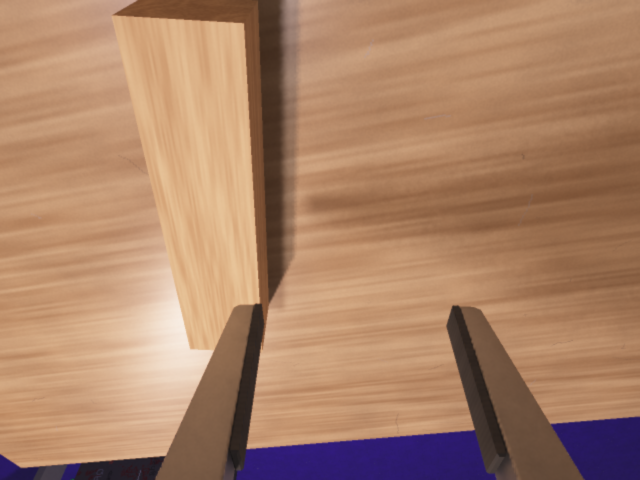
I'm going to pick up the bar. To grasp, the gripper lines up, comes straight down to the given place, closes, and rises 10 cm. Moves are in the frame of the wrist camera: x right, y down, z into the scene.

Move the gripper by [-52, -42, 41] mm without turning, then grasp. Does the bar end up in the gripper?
Yes

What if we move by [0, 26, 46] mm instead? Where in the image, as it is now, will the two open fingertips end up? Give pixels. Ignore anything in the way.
[278, 358] and [414, 360]

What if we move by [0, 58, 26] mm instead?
[272, 464] and [426, 466]
